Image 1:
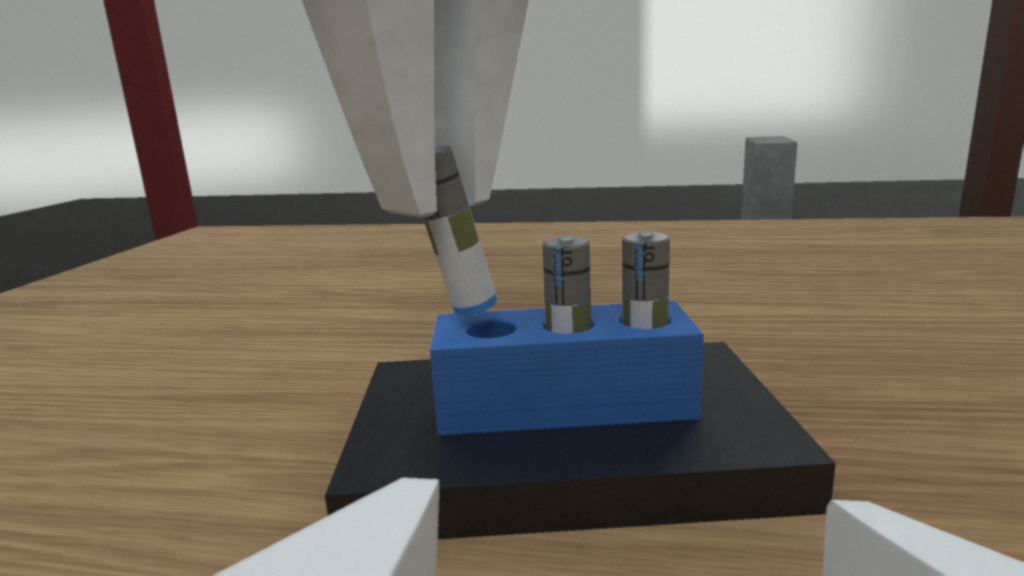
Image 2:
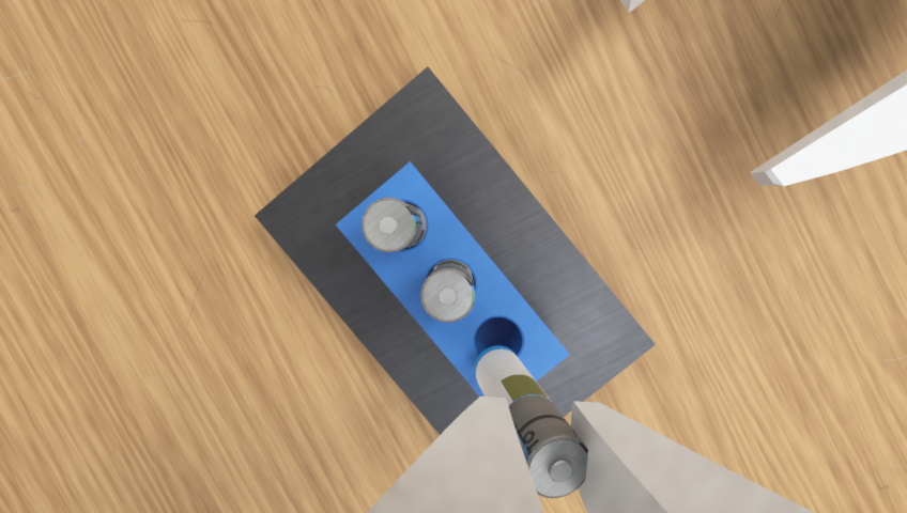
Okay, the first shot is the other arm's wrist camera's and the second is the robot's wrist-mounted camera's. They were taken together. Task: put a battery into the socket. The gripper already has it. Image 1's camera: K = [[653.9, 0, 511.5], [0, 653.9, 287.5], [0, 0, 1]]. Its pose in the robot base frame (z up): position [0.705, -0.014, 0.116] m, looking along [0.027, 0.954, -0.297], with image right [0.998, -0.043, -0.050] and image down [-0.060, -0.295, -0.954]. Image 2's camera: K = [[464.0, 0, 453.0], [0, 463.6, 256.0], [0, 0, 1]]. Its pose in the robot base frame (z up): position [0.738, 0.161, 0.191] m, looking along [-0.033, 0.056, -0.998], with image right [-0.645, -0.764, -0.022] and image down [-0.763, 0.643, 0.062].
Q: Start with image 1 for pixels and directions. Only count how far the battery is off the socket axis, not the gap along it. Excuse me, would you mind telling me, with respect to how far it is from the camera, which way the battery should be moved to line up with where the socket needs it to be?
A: Nearer the camera

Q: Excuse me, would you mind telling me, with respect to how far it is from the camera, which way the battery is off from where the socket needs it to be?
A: Too far from the camera

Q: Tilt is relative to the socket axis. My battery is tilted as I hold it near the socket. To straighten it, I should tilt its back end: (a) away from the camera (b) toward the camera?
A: a

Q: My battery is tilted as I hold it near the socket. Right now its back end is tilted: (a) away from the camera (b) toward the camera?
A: b

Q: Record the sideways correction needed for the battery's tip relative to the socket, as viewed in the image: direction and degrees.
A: Left, 13°

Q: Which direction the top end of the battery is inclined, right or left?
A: It is inclined to the left.
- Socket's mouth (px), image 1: [490, 328]
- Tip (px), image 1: [475, 306]
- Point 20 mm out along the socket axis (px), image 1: [487, 266]
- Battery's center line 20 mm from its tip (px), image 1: [457, 248]
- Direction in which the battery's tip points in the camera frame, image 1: [0.26, 0.90, 0.36]
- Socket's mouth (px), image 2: [498, 341]
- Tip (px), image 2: [496, 367]
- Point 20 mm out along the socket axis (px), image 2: [504, 358]
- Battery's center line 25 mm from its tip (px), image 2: [521, 407]
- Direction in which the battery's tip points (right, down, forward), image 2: [-0.17, -0.18, 0.97]
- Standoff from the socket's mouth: 6 mm
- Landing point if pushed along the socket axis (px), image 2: [494, 361]
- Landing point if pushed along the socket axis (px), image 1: [477, 323]
